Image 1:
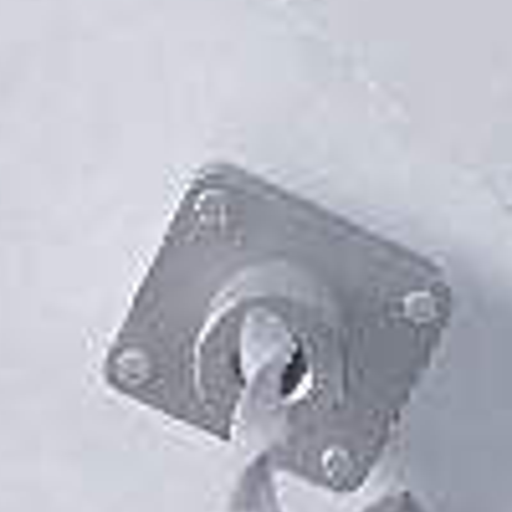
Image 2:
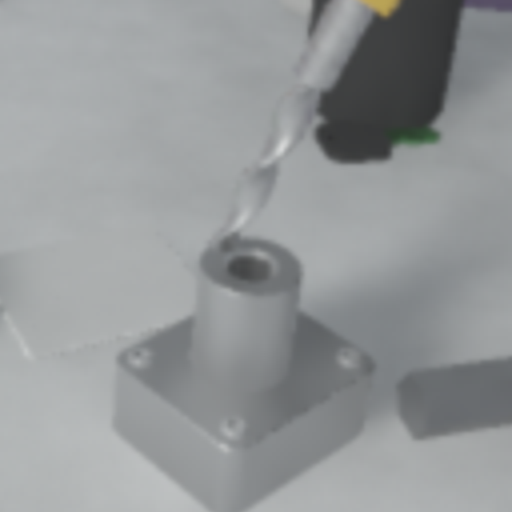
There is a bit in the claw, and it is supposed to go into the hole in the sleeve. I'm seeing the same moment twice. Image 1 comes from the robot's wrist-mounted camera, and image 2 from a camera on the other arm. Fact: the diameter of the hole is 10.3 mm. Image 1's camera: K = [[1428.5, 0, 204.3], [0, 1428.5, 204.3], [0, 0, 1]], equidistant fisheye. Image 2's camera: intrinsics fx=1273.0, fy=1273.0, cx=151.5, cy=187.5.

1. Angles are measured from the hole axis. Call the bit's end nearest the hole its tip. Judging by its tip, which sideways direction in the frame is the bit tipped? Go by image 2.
Left
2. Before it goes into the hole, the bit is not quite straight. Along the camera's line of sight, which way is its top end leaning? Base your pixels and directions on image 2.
Toward the camera
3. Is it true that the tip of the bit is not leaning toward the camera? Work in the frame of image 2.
Yes
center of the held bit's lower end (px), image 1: (270, 325)
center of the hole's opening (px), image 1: (271, 368)
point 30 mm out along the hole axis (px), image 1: (265, 425)
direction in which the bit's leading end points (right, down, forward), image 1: [0.08, -0.45, 0.89]
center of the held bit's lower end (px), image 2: (221, 245)
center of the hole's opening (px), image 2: (250, 265)
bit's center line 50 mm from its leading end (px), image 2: (318, 68)
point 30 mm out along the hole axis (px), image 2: (264, 145)
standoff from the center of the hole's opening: 3.0 mm
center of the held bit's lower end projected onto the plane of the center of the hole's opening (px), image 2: (220, 256)
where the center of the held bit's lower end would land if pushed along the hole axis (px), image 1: (271, 320)
